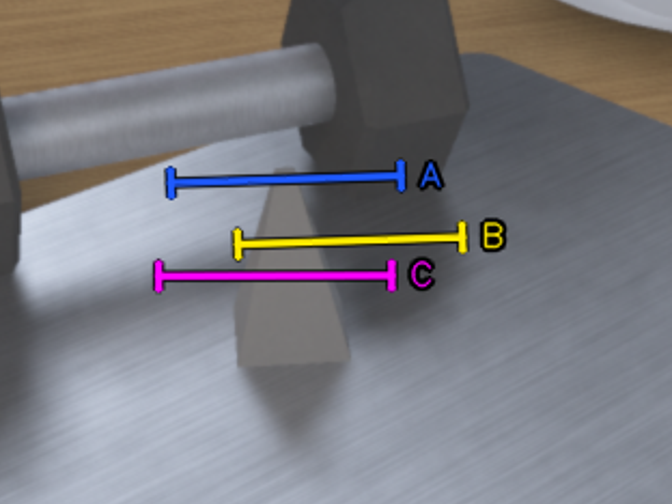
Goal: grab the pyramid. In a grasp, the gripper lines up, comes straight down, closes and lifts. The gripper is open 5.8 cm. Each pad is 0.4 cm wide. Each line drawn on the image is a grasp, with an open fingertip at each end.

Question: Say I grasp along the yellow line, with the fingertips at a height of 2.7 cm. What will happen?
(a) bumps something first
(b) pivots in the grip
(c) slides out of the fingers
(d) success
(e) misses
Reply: d
